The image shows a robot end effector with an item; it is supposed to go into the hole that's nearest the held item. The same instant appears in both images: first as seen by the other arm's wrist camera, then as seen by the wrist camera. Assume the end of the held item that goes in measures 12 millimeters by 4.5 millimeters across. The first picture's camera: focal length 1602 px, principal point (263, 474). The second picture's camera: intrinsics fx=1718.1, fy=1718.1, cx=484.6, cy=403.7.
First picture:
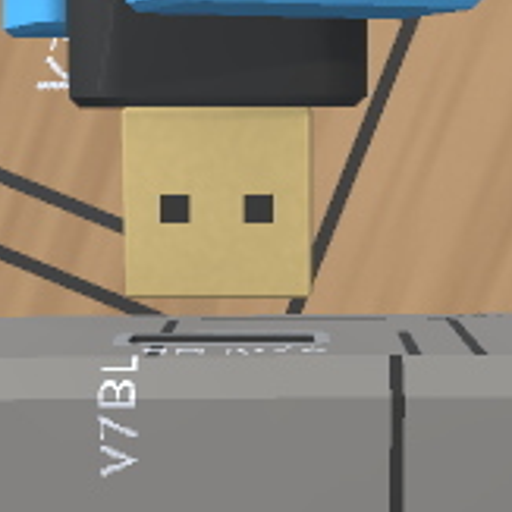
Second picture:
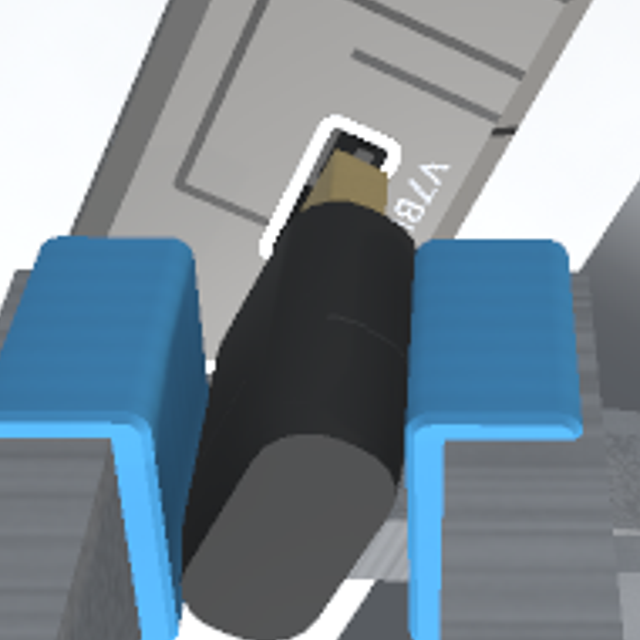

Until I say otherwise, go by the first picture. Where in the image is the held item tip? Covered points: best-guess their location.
(220, 295)
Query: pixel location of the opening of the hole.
(221, 338)
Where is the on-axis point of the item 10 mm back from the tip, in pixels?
(218, 139)
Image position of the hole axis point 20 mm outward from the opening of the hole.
(217, 24)
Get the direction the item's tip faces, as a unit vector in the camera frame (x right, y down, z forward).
[0.01, 0.98, 0.21]
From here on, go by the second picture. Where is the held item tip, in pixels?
(327, 221)
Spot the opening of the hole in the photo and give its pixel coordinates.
(329, 201)
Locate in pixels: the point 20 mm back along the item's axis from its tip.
(307, 376)
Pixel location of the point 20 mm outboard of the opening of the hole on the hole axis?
(309, 350)
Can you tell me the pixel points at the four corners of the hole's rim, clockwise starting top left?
(333, 125), (391, 150), (325, 272), (270, 249)
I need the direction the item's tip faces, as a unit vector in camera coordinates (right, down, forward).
[-0.01, -0.60, 0.80]
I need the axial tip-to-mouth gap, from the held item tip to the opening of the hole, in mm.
2.9
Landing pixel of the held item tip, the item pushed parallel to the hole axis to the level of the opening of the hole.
(330, 201)
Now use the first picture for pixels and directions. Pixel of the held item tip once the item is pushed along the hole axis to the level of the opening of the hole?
(221, 338)
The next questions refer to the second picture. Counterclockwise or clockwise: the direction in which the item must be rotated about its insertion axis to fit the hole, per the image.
counterclockwise
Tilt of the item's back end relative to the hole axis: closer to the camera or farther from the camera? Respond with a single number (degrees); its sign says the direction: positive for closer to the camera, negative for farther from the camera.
0.1
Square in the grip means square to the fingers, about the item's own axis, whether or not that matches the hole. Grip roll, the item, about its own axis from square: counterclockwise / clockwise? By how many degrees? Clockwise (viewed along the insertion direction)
28.7° clockwise
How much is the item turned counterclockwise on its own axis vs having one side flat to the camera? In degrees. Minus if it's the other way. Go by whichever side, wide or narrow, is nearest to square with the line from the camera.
-19.7
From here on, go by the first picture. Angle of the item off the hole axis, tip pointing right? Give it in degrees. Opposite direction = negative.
-0.1
